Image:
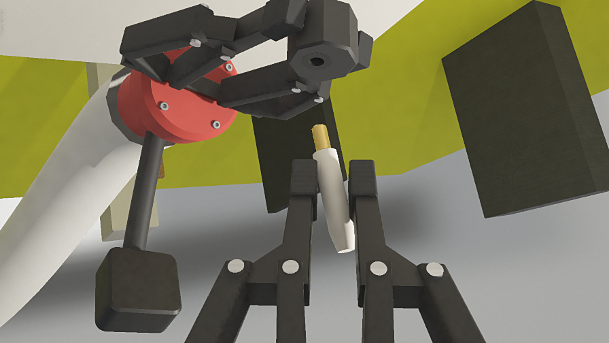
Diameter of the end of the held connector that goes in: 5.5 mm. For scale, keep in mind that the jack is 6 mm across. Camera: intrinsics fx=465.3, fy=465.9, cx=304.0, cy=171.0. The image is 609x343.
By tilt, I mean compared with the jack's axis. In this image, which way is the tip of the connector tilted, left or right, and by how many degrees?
Left, 12 degrees
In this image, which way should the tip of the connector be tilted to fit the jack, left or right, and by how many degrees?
Right, 12 degrees
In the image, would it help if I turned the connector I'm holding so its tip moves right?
Yes
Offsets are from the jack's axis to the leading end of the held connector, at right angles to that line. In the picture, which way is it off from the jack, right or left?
right
